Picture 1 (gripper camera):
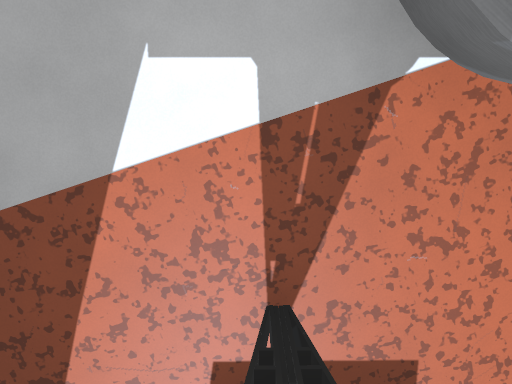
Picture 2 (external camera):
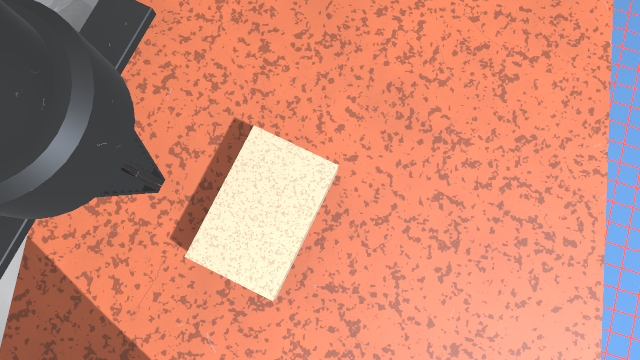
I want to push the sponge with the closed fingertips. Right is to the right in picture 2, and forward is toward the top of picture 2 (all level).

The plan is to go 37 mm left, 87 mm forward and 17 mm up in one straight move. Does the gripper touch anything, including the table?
No.
